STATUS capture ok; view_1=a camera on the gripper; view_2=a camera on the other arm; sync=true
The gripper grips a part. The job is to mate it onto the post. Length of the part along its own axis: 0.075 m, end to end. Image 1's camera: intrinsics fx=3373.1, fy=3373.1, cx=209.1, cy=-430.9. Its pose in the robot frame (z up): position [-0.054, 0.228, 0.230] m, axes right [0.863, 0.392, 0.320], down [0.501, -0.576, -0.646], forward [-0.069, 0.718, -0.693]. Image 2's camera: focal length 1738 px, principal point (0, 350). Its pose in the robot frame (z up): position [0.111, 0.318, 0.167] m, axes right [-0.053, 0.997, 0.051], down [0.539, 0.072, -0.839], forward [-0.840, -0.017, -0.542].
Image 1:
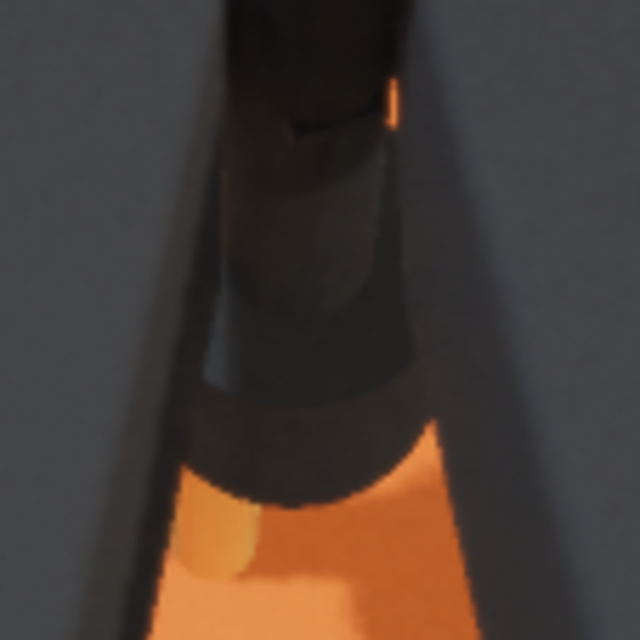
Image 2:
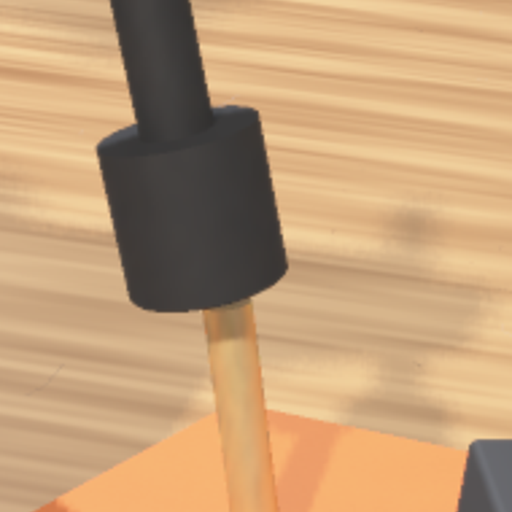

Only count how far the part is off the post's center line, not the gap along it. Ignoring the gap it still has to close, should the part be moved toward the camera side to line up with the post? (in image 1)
No
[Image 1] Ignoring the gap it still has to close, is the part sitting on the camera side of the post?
Yes
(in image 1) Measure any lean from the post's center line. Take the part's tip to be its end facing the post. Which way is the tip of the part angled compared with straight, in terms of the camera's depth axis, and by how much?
Away from the camera, 4°
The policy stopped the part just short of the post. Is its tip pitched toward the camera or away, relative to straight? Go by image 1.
Its tip is pitched away from the camera.
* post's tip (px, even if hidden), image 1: (230, 329)
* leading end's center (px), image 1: (290, 359)
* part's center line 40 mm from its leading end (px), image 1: (310, 42)
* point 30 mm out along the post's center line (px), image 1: (250, 71)
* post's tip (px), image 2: (226, 302)
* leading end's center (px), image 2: (208, 283)
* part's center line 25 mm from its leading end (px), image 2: (158, 42)
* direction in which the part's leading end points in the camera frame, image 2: [0.23, 0.92, 0.32]
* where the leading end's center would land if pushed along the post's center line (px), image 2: (213, 317)
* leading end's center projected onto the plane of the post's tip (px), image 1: (286, 386)
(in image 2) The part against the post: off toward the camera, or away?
toward the camera
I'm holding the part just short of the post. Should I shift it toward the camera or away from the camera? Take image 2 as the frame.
I should shift it away from the camera.
